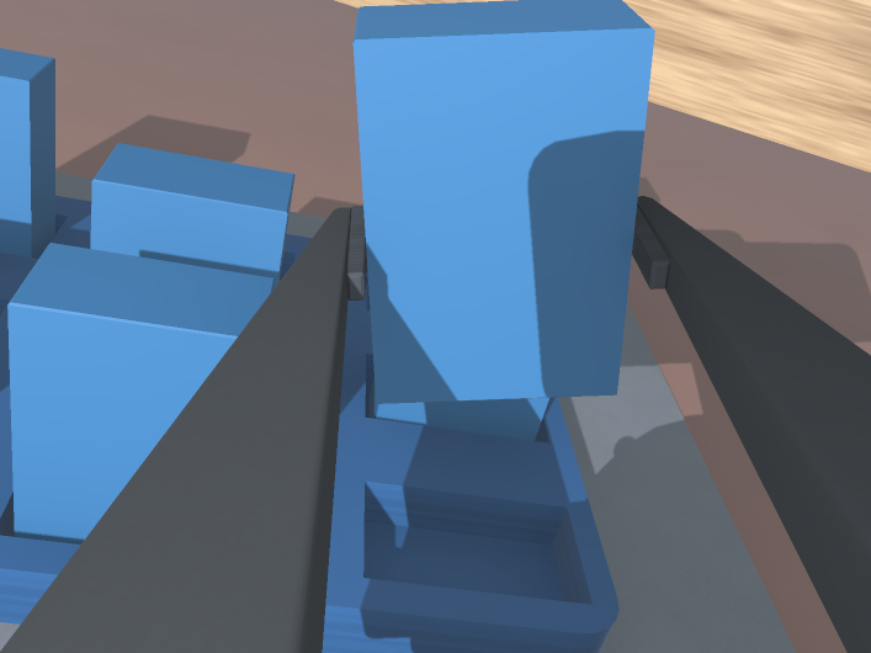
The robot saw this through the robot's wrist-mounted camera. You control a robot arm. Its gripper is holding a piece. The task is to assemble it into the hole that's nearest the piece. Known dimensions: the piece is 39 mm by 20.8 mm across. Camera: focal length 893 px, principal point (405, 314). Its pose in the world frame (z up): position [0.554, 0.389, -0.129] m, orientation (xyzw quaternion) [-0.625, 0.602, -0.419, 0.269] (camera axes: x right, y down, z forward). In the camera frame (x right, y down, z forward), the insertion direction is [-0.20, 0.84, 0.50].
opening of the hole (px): (473, 539)
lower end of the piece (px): (490, 364)
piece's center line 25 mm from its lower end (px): (492, 233)
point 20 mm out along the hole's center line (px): (498, 465)
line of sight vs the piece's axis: 56.1°
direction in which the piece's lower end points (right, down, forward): [0.04, 0.86, 0.51]
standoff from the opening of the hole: 44.3 mm
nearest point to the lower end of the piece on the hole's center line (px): (533, 361)
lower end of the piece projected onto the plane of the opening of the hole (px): (434, 547)
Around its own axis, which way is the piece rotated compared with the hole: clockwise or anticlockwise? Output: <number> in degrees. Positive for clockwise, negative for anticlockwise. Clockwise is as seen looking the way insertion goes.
+1.1
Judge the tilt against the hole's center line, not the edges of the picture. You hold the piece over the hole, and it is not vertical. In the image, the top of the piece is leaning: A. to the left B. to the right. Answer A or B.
A
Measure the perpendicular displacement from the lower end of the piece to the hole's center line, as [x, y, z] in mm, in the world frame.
[3.0, -8.3, 0.0]
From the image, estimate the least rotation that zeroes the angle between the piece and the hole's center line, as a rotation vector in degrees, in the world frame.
[13, -1, 0]
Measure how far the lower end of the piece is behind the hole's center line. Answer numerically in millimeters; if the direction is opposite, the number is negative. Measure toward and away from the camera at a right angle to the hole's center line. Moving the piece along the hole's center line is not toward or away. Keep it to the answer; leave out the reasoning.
-5.6
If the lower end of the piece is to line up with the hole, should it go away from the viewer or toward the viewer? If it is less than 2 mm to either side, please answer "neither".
away
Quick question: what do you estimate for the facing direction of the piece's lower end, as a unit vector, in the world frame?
[-0.02, -0.23, -0.97]
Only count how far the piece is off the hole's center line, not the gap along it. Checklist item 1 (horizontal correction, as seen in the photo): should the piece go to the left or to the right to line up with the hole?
Right
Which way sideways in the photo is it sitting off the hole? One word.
left
